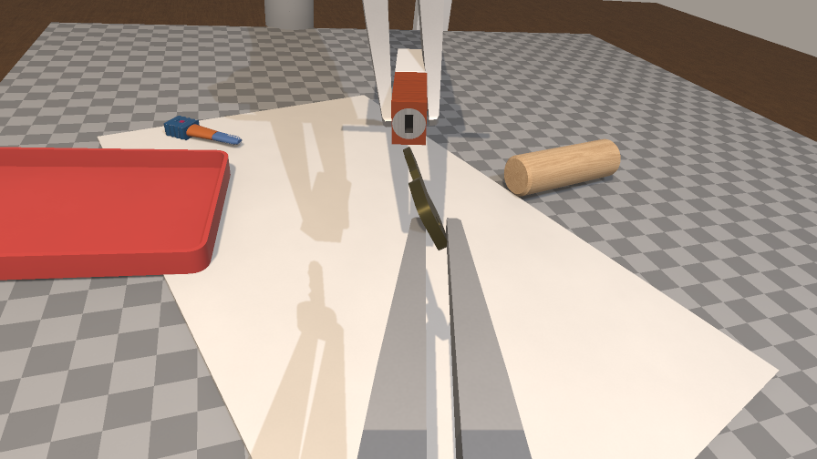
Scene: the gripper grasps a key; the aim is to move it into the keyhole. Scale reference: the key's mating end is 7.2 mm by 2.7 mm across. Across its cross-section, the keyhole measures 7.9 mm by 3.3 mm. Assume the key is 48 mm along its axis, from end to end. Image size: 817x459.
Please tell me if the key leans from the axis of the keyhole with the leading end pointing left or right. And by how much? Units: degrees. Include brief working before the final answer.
Leading end at (407,150)
30 mm back along its center line: (423,197)
If it were straight, that would be at (404,197)
The difference has a component of 18.6 px right
At about 3.18 px/mm, that's 18.6 / 3.18 = 5.8 mm
Its back end leans asin(5.8 / 30) = 11° that way, so its leading end points left
Answer: 11° left

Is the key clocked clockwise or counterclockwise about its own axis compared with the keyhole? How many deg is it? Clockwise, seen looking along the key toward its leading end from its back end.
24° counterclockwise

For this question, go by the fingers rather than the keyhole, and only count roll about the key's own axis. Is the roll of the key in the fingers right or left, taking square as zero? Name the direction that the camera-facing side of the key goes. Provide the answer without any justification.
Left

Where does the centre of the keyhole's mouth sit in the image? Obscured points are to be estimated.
(408,124)

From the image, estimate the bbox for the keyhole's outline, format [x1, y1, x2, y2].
[404, 114, 413, 133]

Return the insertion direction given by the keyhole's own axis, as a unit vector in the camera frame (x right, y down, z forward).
[0.03, -0.62, 0.78]

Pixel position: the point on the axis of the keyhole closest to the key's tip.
(407,150)
